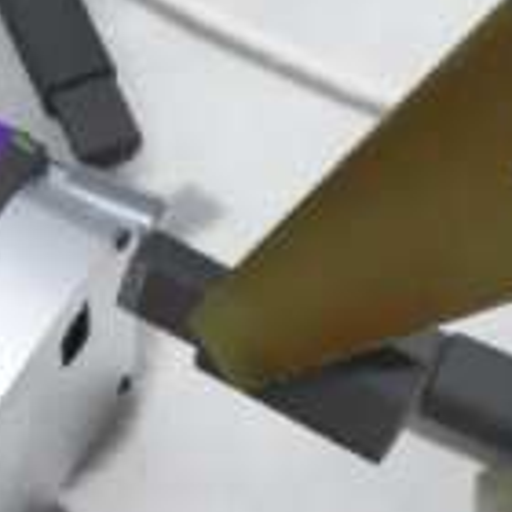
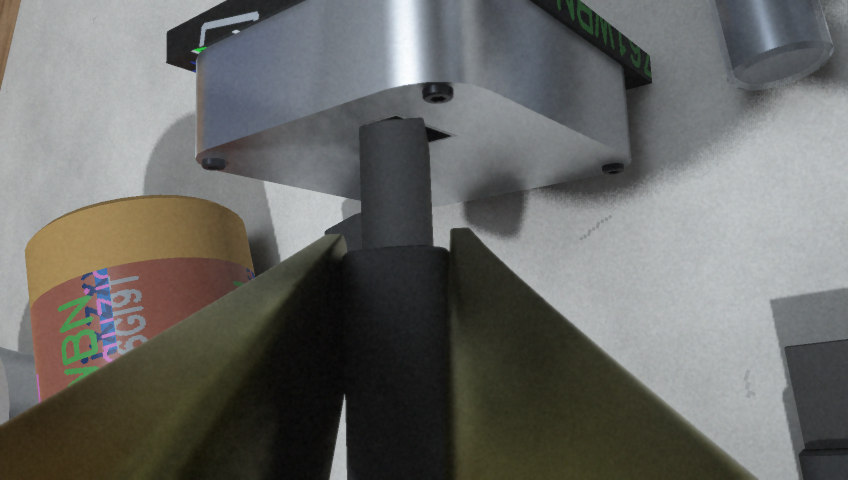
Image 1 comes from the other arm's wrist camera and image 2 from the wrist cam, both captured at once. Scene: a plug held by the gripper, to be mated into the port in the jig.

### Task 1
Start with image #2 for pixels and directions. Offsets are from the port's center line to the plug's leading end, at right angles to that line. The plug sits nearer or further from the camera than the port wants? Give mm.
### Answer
Nearer, 18.1 mm.

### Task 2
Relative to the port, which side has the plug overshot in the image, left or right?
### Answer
Left
